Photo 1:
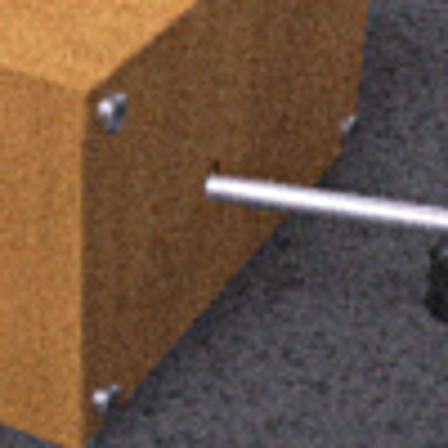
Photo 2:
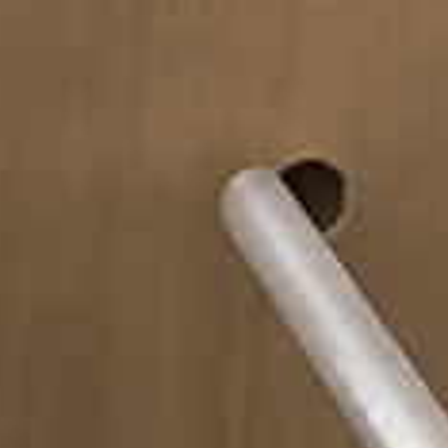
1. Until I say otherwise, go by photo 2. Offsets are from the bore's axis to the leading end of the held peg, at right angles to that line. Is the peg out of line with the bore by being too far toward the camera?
Yes
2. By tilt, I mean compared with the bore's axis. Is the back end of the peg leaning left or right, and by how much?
Right, 17.6°
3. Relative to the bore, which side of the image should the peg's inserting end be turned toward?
Right
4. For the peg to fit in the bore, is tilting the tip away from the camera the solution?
Yes
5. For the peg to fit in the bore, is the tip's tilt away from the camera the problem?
No
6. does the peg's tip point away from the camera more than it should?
no
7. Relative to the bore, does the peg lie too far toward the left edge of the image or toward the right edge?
It lies too far toward the left edge.
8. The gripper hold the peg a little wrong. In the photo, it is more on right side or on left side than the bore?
Left side
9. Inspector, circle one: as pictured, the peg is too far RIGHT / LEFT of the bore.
Left
